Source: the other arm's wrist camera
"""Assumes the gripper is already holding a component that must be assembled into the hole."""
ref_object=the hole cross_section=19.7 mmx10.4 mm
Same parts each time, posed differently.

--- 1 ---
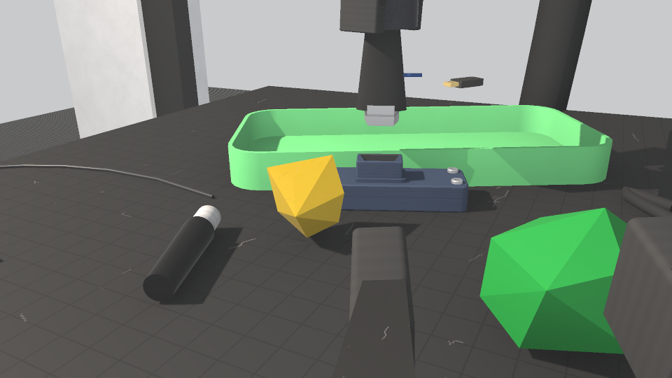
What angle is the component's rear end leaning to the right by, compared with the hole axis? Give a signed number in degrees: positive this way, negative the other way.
0
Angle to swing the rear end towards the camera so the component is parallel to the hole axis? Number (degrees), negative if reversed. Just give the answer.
-3
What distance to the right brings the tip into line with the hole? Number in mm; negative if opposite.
0
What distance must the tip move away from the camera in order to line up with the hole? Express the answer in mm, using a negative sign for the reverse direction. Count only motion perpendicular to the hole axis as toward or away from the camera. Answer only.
-18
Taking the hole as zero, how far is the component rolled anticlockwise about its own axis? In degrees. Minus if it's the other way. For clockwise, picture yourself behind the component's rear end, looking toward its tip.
-3
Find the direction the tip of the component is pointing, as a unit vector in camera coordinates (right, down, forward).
[0.02, 0.92, 0.40]

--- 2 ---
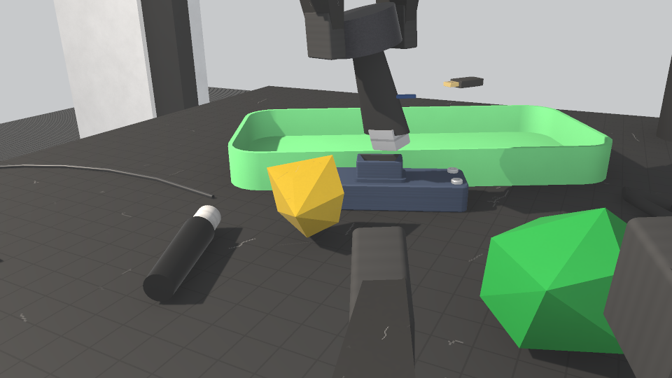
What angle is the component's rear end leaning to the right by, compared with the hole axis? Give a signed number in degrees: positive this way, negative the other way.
-14
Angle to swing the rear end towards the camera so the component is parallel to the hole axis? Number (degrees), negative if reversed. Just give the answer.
-7
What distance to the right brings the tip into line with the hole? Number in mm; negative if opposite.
-5
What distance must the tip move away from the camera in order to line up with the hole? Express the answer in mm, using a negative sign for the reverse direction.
5
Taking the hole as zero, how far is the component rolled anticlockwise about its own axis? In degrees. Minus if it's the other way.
-34
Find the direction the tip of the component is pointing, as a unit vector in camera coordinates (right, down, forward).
[0.26, 0.87, 0.43]

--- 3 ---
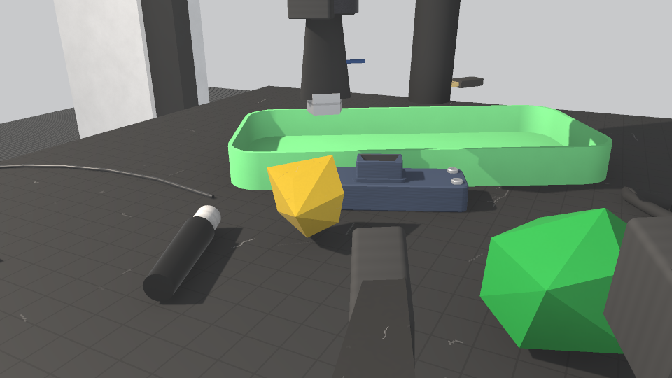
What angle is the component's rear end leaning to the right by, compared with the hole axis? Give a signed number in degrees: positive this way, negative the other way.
0
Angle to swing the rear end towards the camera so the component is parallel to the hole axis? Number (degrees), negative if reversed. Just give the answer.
0
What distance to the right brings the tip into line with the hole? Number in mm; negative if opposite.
27
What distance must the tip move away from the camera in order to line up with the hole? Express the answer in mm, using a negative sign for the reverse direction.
-13
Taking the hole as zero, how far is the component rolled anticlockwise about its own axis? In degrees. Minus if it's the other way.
13
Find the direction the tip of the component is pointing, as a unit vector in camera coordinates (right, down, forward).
[0.01, 0.93, 0.36]

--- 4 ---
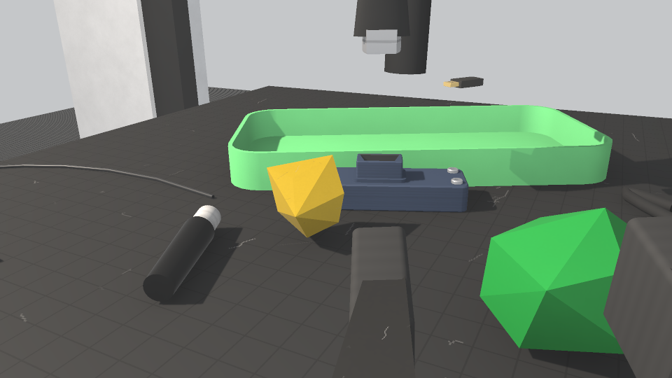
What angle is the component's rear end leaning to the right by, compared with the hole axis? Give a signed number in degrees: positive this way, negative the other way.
0
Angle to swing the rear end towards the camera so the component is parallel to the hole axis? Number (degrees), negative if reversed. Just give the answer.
0
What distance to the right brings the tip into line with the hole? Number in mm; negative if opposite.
0
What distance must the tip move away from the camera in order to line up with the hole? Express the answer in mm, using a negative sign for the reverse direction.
0
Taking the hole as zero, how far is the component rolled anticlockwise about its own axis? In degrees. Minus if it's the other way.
0
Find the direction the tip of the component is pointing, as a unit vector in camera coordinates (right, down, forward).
[0.01, 0.93, 0.36]

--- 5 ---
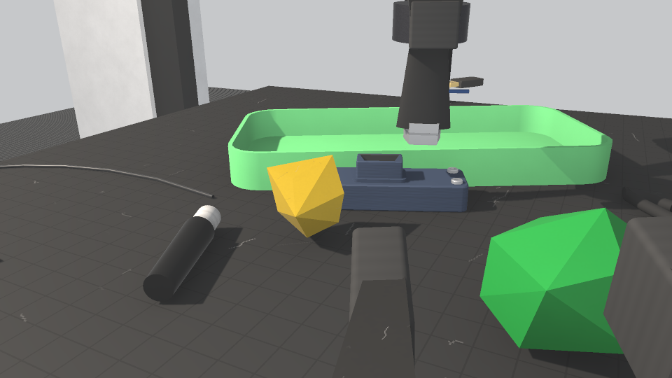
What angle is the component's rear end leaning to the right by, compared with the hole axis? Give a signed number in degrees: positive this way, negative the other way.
1
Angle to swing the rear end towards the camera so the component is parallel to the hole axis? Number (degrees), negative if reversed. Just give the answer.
-3
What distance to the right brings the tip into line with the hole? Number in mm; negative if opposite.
-21
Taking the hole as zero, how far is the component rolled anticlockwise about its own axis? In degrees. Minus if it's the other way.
0
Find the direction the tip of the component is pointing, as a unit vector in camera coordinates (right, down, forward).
[0.00, 0.91, 0.41]

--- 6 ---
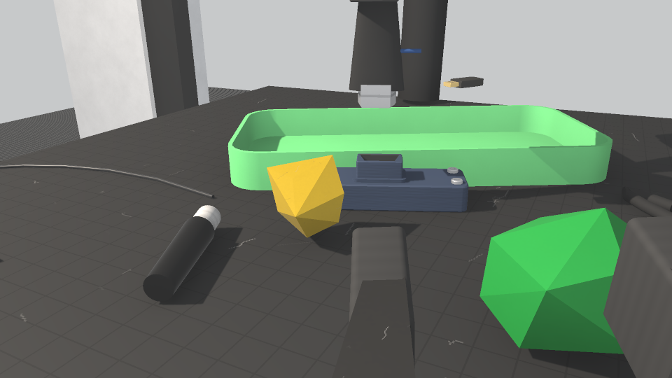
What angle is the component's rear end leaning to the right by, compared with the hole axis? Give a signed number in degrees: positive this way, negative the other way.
0
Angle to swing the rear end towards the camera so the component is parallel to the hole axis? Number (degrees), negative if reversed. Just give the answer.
0
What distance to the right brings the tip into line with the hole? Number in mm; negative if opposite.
2
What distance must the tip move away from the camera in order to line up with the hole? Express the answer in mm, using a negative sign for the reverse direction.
4
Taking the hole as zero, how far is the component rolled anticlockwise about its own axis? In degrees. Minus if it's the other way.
-3
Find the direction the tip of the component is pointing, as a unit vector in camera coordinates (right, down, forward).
[0.01, 0.93, 0.36]

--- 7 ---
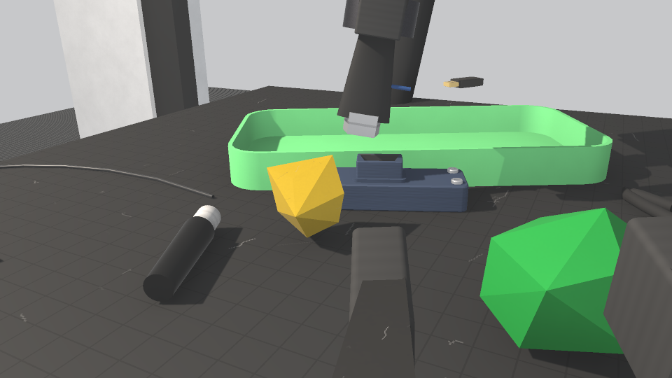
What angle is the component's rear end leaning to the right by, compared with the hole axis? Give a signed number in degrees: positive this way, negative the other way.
9
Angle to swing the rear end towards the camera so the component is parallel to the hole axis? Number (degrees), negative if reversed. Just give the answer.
4
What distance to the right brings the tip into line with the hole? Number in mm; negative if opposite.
10
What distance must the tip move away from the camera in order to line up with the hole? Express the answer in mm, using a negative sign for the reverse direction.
0
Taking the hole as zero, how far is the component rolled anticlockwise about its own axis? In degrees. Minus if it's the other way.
2
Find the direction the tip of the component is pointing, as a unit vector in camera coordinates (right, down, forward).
[-0.15, 0.94, 0.30]

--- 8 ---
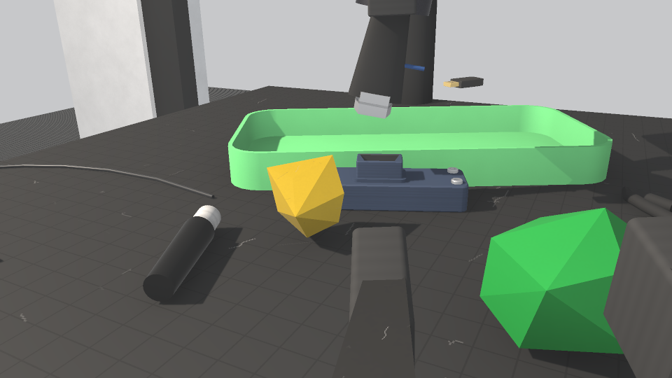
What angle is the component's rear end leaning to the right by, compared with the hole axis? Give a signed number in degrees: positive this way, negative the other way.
10
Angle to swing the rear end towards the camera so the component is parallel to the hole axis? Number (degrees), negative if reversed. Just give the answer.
-1
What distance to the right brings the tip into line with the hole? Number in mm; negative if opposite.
4
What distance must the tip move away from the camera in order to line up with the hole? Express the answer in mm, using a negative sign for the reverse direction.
1
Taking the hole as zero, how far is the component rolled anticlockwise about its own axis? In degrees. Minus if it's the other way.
0
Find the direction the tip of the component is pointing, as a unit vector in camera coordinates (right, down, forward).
[-0.16, 0.91, 0.37]
